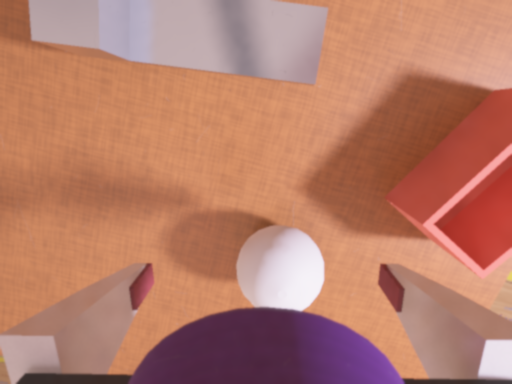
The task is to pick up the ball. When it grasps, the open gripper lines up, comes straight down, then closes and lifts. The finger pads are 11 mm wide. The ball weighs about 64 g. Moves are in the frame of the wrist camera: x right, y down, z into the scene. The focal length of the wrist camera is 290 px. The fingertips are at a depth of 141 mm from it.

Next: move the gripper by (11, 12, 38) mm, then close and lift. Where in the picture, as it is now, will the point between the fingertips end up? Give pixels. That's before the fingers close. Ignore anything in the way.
(281, 275)

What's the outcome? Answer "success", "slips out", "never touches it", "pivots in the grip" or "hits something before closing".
slips out

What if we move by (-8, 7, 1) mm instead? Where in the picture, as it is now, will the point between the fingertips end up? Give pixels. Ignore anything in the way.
(248, 287)

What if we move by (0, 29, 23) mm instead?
(263, 313)

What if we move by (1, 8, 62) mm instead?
(263, 259)

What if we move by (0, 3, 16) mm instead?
(263, 270)
